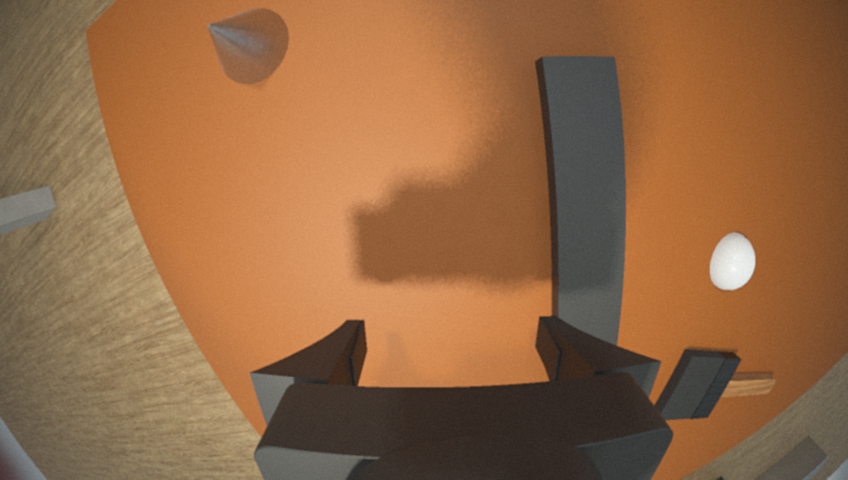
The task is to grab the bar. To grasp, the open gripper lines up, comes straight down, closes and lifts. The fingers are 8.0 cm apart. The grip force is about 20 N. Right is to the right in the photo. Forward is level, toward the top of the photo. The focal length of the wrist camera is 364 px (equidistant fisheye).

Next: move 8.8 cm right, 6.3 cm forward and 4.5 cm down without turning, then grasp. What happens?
It's held firmly, and lifts cleanly.

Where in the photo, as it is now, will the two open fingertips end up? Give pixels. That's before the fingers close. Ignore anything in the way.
(537, 188) and (658, 192)

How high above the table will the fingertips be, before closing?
0.8 cm
